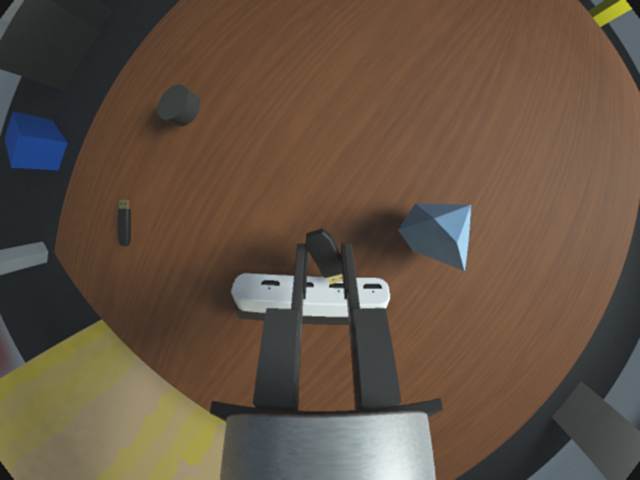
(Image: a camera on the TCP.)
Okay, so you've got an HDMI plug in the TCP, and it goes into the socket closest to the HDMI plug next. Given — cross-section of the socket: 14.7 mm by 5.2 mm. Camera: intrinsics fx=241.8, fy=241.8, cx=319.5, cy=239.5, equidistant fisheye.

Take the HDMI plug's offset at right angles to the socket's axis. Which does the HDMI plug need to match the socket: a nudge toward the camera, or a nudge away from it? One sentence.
It needs a nudge toward the camera.
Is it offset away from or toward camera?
Away
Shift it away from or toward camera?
Toward
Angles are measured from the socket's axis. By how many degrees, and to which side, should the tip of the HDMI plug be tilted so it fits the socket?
21° to the left
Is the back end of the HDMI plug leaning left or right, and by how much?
Left, 21°
